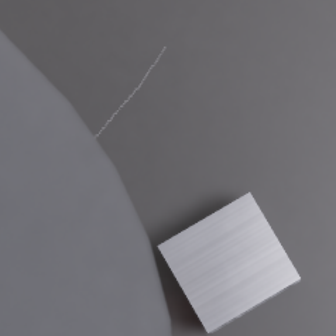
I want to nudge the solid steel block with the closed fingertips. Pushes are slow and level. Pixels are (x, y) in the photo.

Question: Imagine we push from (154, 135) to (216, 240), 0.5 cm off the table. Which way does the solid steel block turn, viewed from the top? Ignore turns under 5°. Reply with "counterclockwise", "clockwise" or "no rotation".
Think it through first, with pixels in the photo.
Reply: In the photo, it goes mostly down.
The center of mass is at (230, 263).
The push's line passes through the center of mass.
Pushing down, through the center of mass, slides it with almost no turn.
Answer: no rotation
